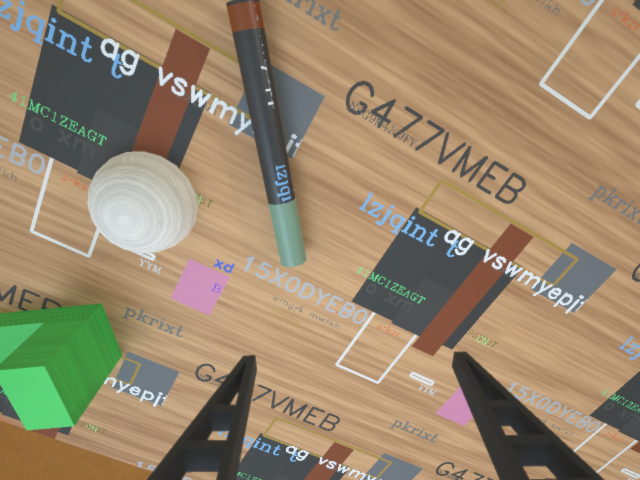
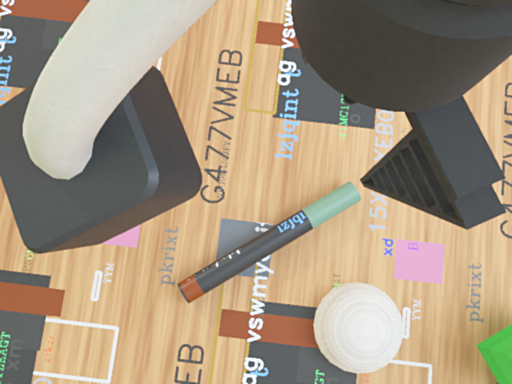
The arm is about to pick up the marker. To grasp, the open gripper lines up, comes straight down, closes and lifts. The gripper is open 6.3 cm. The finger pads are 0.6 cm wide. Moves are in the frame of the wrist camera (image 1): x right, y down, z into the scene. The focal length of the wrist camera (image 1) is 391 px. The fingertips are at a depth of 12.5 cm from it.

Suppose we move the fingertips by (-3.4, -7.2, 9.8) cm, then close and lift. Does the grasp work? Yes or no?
Yes

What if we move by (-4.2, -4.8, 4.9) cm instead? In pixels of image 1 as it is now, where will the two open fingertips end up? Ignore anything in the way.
(178, 220) and (320, 217)
